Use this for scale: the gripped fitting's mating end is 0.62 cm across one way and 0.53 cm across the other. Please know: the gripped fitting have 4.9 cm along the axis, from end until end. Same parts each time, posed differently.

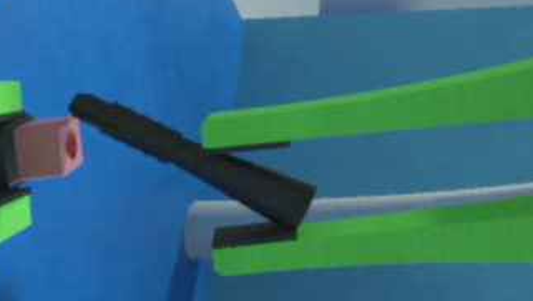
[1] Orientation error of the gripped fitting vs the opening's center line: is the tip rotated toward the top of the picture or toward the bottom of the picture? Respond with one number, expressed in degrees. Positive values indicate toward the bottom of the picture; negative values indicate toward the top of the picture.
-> -31

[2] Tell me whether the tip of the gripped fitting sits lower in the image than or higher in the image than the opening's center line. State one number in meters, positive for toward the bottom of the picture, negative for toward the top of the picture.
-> -0.0082

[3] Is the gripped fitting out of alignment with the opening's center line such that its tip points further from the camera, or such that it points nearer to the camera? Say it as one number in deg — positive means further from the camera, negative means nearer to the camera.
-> -4

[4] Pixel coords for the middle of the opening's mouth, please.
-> (72, 144)

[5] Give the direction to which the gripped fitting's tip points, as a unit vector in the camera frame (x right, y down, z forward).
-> [-0.89, -0.45, -0.11]

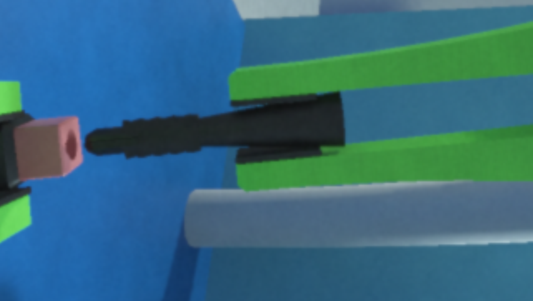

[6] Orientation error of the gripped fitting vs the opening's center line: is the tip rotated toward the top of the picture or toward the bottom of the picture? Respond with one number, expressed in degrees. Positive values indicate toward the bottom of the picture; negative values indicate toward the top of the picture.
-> 0

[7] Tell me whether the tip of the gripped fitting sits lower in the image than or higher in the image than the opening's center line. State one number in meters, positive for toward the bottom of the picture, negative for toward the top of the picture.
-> 0.0000

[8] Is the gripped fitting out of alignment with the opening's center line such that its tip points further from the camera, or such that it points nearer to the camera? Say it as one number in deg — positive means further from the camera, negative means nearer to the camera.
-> 0

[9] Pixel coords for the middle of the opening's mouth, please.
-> (72, 144)

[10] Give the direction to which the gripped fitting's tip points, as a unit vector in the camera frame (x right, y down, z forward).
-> [-0.99, 0.09, -0.10]

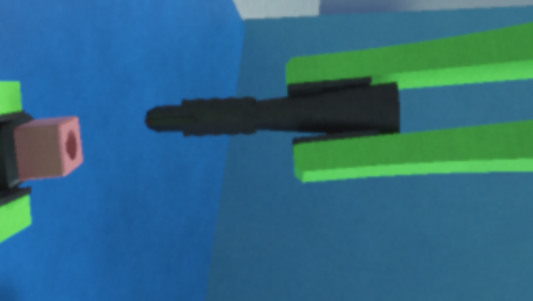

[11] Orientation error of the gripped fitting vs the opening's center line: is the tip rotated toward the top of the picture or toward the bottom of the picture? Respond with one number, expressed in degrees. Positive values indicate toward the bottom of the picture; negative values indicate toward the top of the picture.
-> -3

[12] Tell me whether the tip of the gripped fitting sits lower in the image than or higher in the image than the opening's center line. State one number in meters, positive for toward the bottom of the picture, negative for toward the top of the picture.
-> -0.0035

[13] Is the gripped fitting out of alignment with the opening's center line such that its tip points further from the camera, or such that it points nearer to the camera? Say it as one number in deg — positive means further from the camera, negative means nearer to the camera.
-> 6

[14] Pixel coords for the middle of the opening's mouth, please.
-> (72, 144)

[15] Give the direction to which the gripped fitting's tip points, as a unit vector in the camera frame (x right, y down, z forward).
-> [-1.00, 0.04, 0.00]

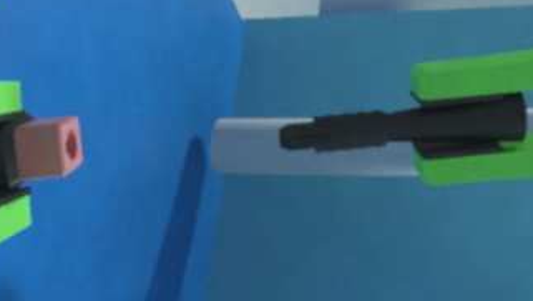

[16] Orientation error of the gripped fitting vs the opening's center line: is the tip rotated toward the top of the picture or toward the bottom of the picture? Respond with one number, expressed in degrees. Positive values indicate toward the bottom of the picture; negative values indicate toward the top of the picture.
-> 0

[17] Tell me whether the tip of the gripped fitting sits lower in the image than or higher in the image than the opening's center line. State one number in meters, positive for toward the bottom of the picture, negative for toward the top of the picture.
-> 0.0026

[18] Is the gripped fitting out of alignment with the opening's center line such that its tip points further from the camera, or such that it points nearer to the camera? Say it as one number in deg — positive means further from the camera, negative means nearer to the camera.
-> 0

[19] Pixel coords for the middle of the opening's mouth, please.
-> (72, 144)

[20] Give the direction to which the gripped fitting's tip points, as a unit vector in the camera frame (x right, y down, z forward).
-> [-0.99, 0.09, -0.10]

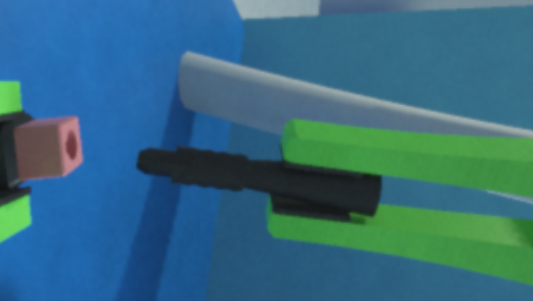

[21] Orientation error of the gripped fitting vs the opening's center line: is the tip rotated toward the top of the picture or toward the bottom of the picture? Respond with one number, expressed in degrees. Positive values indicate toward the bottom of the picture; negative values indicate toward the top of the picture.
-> -14

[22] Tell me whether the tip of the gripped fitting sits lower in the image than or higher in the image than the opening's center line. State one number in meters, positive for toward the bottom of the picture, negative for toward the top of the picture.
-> 0.0040

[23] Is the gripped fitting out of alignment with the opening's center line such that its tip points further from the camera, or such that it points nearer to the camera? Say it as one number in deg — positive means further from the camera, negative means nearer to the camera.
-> -9

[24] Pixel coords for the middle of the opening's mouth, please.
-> (72, 144)

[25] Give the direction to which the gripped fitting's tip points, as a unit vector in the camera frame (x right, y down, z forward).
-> [-0.96, -0.17, -0.22]

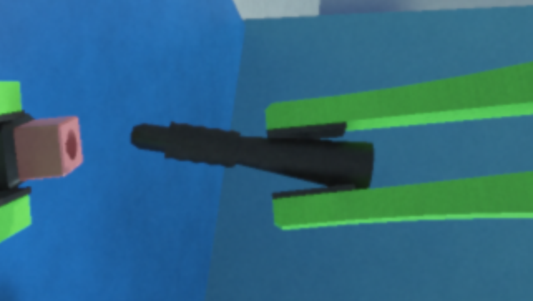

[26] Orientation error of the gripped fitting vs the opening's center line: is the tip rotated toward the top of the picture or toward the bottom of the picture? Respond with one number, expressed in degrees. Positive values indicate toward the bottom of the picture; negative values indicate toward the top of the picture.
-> -14

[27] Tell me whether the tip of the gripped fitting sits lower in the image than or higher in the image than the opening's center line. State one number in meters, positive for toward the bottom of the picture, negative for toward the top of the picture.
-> -0.0008

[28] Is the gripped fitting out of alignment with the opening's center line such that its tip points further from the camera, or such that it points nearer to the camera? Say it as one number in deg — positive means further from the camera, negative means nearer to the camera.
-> -5

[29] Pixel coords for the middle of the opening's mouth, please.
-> (72, 144)

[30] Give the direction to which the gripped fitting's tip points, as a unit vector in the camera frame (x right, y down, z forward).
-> [-0.97, -0.17, -0.16]

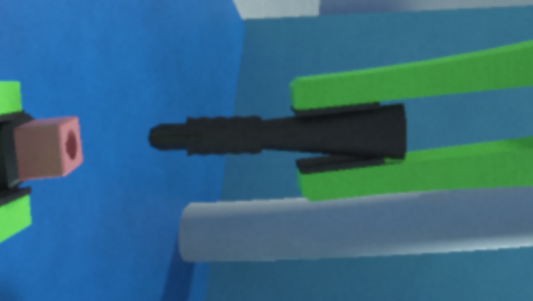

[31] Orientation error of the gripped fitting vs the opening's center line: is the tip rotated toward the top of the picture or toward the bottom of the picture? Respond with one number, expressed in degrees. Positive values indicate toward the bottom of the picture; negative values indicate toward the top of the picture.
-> -4

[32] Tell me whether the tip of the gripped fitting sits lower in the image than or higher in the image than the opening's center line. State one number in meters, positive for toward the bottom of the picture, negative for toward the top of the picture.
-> 0.0000

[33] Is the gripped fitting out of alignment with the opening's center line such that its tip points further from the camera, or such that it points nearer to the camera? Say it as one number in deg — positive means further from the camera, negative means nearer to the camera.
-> 1

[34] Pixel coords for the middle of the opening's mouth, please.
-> (72, 144)

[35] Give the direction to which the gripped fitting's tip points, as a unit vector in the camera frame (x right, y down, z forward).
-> [-1.00, 0.02, -0.07]

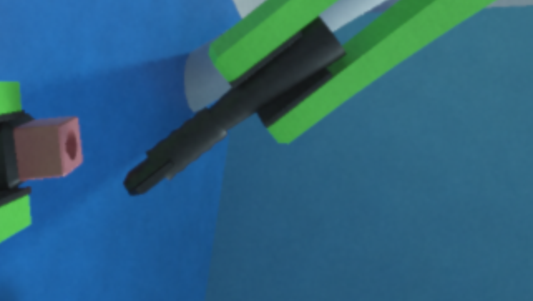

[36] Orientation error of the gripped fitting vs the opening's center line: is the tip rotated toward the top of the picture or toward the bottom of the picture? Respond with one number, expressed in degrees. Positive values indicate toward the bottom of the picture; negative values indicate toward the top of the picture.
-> 32

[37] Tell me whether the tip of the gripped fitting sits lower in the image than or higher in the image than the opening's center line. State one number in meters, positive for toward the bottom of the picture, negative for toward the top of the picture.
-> 0.0093

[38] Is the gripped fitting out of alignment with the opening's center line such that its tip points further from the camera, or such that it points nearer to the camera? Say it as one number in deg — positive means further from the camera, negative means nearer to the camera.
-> 5

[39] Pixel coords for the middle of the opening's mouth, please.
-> (72, 144)

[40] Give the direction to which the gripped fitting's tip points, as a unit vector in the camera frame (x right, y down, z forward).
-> [-0.79, 0.61, -0.07]
